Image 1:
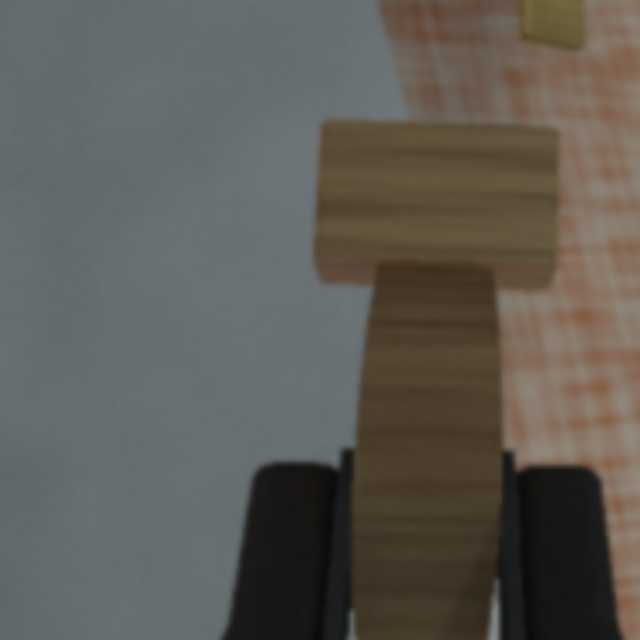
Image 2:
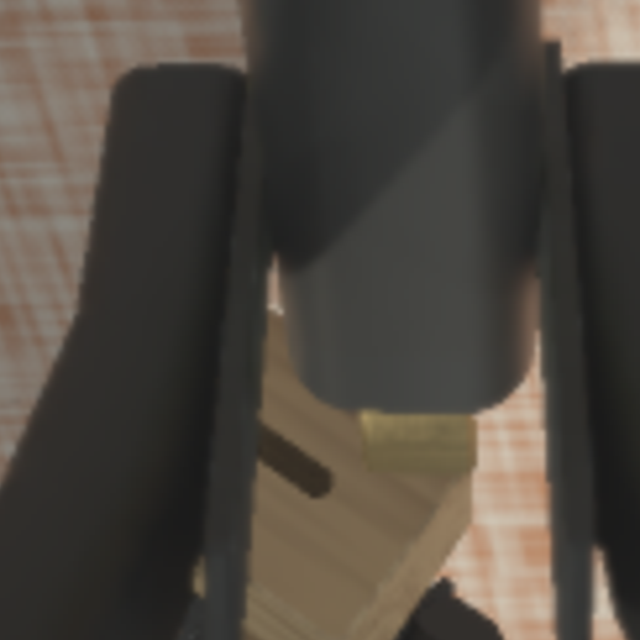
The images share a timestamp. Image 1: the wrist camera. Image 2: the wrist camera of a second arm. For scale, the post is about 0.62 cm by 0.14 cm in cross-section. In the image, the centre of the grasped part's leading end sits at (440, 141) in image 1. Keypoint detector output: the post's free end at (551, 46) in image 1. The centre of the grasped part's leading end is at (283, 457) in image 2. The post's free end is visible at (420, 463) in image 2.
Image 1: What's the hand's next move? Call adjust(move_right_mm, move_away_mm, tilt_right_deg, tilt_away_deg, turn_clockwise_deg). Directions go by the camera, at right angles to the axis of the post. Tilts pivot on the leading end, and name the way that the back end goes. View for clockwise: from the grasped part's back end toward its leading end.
adjust(8.6, 2.1, 0, 0, 32)
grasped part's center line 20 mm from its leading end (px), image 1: (430, 404)
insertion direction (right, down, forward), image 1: [0.03, -0.94, 0.33]
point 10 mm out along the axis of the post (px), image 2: (423, 524)
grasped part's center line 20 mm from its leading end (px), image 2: (302, 570)
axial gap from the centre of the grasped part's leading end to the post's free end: 8.6 mm
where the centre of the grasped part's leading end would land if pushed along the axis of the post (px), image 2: (275, 403)
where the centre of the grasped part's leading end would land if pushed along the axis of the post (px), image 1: (444, 35)
